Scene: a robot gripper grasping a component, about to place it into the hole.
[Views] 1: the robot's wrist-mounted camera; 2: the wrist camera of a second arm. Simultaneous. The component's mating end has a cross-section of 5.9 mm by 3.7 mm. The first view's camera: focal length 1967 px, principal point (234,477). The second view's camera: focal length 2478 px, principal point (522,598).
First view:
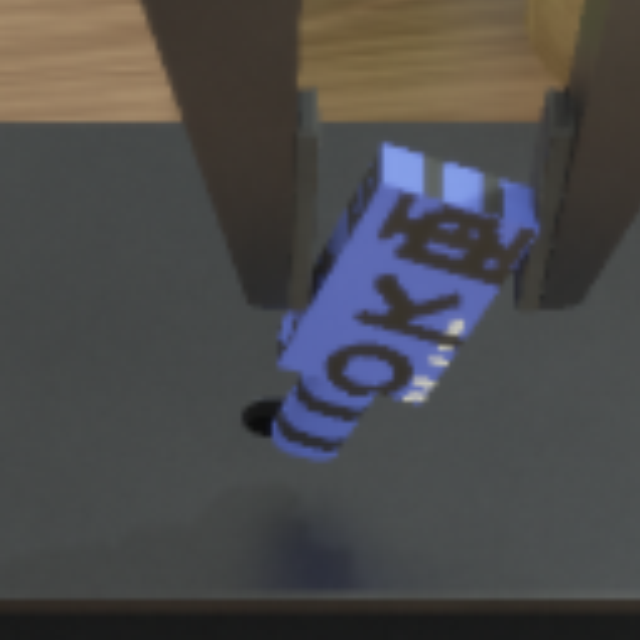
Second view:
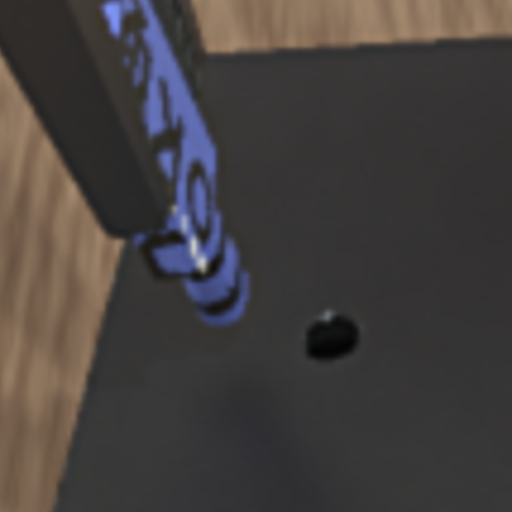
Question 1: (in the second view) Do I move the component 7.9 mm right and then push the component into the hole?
Not yet. Tilt the component's rear end 10° right and 18° to the far side, pivoting on its lower end. Roll it 3° counterclockwise, as seen from its rear end. Then make that move, and slide it straight in.
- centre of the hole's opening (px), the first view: (280,416)
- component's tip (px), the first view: (304,439)
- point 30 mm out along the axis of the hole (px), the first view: (287,137)
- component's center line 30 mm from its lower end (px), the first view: (455,197)
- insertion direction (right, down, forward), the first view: [0.00, 0.67, 0.75]
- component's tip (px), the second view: (224,296)
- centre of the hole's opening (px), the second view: (330,336)
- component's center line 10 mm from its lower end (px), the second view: (186,216)
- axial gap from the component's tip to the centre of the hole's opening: 5.5 mm
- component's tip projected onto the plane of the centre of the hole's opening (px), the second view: (234,353)
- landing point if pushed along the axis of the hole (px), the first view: (302,483)
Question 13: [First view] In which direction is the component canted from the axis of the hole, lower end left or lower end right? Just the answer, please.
left
